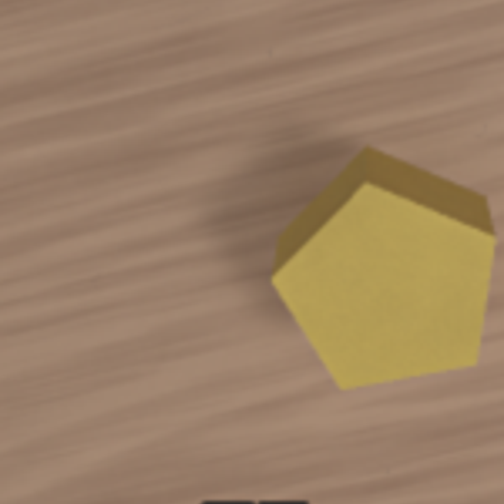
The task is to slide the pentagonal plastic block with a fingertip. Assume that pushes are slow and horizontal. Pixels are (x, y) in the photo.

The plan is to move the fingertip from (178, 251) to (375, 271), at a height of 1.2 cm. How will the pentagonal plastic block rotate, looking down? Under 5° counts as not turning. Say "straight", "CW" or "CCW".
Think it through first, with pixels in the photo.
In the photo, it goes mostly right.
The center of mass is at (389, 269).
The push's line passes through the center of mass.
Pushing right, through the center of mass, slides it with almost no turn.
Answer: straight
